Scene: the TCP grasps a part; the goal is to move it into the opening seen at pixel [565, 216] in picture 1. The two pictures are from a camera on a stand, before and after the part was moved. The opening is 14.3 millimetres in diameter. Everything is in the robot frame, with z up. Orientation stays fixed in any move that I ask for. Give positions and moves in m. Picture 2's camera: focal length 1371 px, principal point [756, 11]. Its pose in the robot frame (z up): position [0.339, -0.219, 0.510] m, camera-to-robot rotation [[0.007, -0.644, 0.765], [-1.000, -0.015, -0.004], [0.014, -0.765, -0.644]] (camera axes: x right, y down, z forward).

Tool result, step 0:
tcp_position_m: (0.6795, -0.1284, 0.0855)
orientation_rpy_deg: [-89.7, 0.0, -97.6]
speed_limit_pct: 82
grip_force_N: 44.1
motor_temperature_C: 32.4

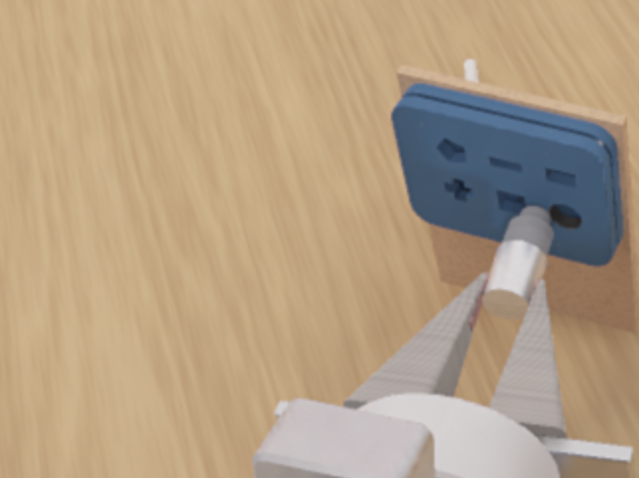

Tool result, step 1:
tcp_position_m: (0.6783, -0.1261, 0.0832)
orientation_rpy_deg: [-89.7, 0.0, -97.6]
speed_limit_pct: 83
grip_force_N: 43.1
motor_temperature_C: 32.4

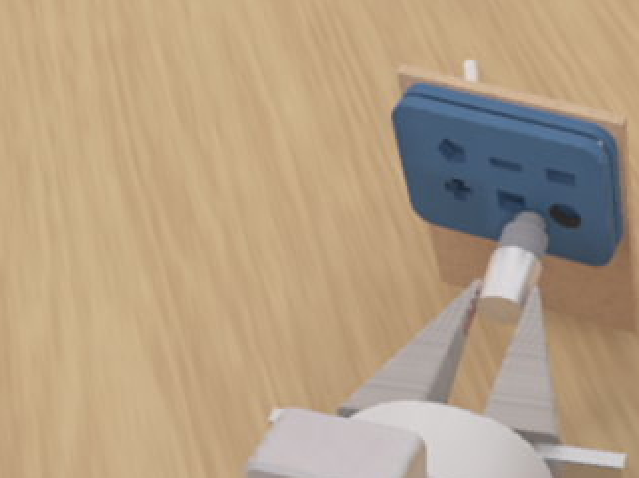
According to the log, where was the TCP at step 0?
(0.6795, -0.1284, 0.0855)
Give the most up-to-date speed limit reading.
83%
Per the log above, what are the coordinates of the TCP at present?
(0.6783, -0.1261, 0.0832)
